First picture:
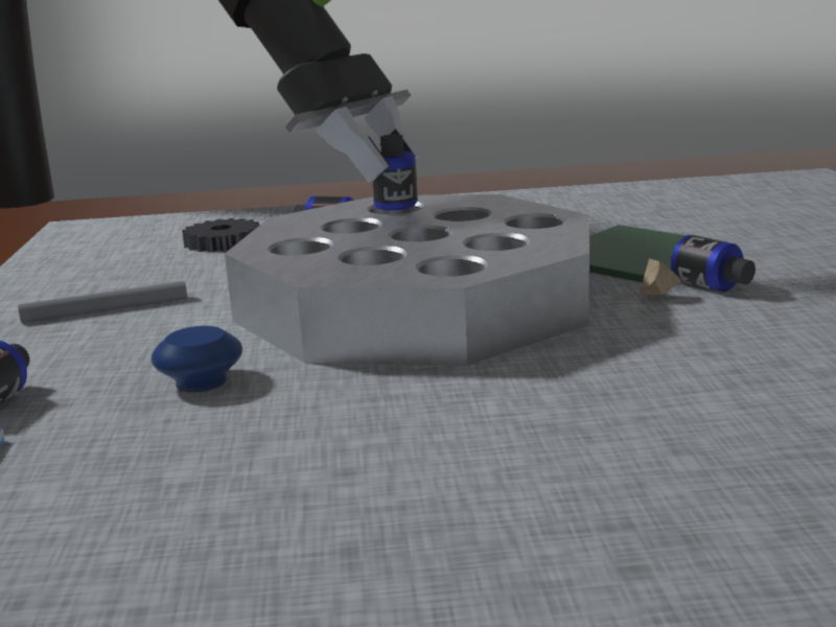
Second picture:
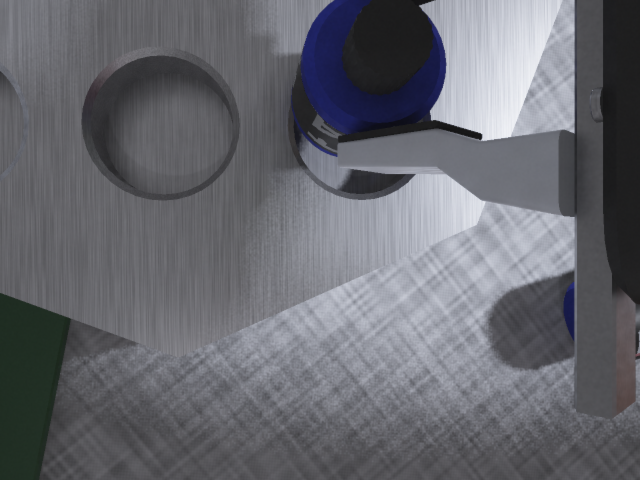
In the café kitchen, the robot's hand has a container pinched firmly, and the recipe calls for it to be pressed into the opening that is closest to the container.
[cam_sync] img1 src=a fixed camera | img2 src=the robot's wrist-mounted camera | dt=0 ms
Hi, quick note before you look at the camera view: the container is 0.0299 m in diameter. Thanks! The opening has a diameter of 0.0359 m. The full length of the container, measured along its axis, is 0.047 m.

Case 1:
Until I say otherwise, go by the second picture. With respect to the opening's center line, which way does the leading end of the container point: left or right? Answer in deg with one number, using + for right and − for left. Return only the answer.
0
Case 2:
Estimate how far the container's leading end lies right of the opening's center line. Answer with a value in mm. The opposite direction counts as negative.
-4.2
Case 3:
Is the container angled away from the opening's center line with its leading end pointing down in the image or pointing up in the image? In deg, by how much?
Down, 1 deg
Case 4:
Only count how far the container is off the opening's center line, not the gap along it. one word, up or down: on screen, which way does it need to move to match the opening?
down
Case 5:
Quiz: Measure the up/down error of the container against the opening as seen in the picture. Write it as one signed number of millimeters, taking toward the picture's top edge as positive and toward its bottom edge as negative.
+5.5 mm
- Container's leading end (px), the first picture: [395, 205]
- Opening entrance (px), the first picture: [395, 207]
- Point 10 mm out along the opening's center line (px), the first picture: [394, 193]
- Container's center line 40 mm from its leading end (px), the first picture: [392, 146]
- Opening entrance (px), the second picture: [361, 126]
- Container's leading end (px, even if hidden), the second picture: [347, 102]
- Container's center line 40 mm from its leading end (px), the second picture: [384, 49]
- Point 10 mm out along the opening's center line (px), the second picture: [369, 118]
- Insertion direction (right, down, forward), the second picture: [-0.13, 0.00, 0.99]
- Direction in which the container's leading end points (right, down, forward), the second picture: [-0.13, 0.02, 0.99]
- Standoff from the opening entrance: 2.9 mm
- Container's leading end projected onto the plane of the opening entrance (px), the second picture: [345, 105]
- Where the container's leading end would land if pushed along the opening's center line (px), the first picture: [396, 209]
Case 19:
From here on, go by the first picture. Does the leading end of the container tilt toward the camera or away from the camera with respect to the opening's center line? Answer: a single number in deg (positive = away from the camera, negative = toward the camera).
+1
